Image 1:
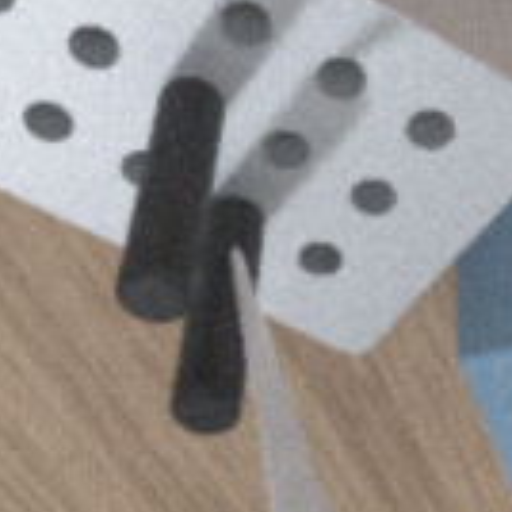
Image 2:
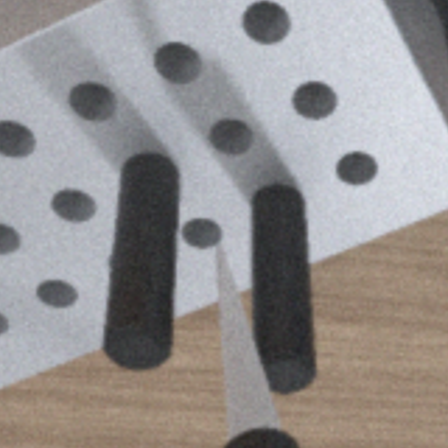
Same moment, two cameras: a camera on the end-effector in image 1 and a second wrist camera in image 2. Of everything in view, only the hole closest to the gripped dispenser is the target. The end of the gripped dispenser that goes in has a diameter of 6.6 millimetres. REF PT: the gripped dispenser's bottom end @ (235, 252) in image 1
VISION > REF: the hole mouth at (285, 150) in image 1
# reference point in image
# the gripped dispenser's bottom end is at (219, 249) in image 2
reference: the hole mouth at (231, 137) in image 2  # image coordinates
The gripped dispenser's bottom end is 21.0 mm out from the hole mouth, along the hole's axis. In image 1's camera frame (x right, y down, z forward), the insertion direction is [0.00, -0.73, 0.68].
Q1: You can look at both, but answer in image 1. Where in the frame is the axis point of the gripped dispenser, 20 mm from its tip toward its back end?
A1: (261, 358)
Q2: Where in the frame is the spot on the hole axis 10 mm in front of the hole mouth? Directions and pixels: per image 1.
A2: (280, 196)
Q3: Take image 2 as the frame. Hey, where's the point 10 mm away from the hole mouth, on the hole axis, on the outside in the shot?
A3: (231, 177)
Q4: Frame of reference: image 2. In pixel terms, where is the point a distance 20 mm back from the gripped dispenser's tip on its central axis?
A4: (233, 321)
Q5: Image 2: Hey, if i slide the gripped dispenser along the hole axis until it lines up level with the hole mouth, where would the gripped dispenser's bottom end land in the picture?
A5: (220, 161)
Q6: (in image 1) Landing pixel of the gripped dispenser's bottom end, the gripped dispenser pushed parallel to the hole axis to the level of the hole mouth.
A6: (250, 152)
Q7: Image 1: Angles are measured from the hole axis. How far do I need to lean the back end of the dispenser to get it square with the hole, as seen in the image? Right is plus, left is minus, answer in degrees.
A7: -15°
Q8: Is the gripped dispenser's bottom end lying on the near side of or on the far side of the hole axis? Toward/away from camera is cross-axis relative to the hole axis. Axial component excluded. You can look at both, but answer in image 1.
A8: Far side
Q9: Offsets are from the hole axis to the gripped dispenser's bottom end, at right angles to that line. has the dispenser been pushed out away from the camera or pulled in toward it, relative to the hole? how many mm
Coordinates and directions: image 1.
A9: pushed out away from the camera, 1 mm
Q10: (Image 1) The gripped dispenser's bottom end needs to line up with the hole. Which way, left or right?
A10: Right
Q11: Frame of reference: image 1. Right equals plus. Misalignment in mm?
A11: -5 mm
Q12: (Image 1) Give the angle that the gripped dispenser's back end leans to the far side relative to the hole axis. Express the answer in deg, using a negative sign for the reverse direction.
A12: -3
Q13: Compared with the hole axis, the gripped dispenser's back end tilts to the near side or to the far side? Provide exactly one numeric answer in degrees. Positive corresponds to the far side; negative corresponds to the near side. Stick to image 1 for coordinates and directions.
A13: -3
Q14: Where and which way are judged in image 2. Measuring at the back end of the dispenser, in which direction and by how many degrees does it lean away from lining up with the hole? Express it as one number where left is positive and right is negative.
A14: -6°
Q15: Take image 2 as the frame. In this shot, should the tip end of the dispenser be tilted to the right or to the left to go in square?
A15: It should be tilted to the right.
